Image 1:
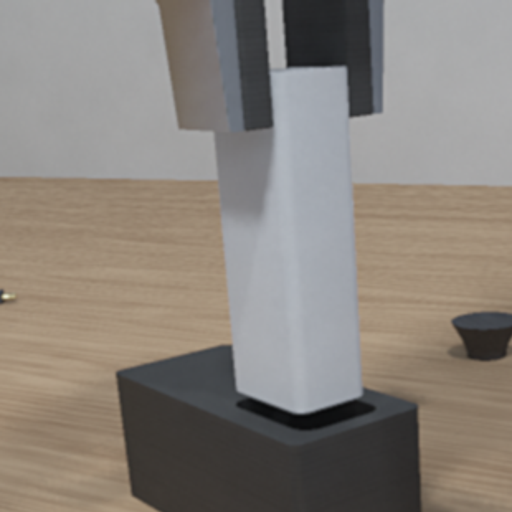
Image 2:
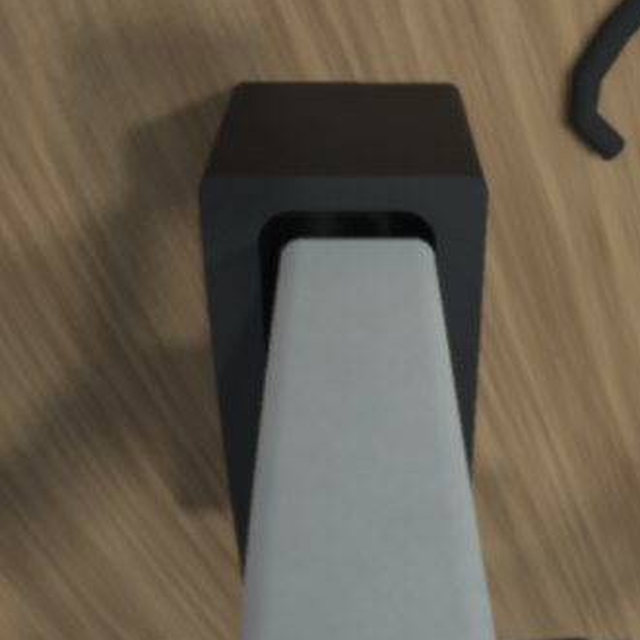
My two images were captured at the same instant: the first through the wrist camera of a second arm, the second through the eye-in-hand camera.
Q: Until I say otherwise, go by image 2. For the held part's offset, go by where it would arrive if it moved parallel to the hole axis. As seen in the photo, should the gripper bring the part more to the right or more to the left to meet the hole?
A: It should bring it more to the left.
